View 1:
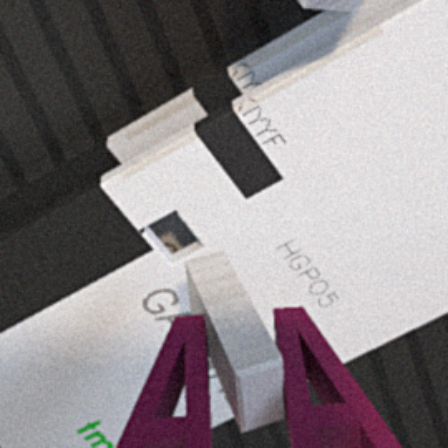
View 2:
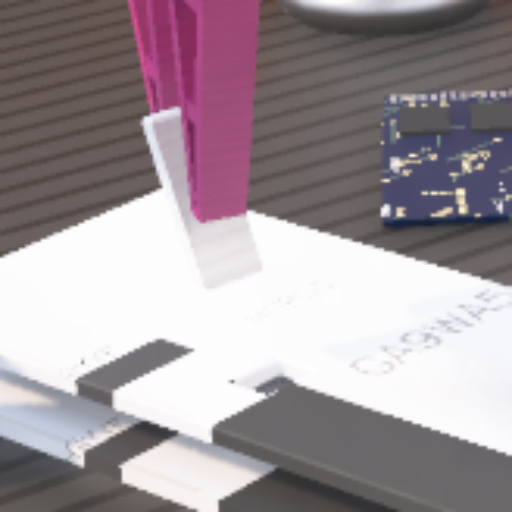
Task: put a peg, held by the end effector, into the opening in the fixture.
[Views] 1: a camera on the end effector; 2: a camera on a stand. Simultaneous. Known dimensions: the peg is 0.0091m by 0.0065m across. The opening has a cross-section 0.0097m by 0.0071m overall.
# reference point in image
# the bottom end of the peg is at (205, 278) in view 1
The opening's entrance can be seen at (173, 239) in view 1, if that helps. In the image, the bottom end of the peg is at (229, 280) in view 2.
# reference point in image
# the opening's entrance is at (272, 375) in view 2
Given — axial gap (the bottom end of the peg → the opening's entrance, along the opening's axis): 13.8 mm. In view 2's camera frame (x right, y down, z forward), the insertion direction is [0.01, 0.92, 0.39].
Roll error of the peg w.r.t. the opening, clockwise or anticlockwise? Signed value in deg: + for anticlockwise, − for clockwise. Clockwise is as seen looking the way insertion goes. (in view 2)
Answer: -28

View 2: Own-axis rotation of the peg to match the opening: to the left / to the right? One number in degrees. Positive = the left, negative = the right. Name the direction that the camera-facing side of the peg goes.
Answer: -28

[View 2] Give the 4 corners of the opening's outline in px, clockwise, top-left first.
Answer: (232, 381), (278, 357), (313, 369), (267, 393)

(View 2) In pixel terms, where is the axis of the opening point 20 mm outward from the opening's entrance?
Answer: (262, 249)

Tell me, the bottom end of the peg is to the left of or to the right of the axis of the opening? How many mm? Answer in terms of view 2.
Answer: 5.1 mm left

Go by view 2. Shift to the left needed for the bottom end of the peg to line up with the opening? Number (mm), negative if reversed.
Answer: -5.1

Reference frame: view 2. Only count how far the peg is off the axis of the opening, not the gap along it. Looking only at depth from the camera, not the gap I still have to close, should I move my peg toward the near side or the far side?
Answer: Toward the near side.

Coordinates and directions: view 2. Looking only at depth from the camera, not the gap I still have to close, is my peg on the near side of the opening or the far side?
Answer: It's on the far side.

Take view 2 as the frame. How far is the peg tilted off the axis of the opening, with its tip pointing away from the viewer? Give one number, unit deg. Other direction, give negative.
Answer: -12

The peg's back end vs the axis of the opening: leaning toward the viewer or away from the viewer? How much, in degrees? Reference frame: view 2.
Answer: 12° away

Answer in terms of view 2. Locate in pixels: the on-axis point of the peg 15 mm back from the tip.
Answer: (198, 182)

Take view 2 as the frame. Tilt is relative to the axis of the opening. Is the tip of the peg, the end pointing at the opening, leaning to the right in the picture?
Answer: Yes

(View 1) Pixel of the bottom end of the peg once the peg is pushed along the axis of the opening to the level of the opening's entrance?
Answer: (203, 220)

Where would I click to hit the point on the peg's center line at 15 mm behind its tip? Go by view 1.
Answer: (235, 340)

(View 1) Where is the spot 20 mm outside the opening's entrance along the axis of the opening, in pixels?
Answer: (172, 330)

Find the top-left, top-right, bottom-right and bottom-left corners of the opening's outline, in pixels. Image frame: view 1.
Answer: (142, 230), (174, 212), (204, 248), (171, 265)

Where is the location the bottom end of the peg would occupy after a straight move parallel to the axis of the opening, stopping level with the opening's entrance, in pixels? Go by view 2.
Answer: (237, 365)
